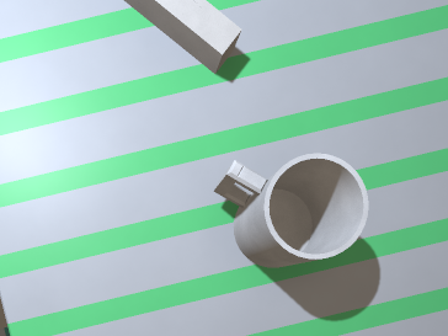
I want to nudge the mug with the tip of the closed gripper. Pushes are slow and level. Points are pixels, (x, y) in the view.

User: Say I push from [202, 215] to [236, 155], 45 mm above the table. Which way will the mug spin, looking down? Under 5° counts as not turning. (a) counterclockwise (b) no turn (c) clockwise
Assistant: c
